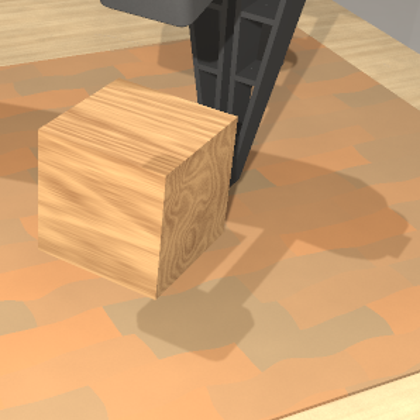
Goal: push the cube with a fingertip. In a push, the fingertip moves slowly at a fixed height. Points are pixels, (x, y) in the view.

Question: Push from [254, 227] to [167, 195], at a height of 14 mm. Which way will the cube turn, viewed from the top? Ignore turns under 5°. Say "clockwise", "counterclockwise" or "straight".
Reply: counterclockwise
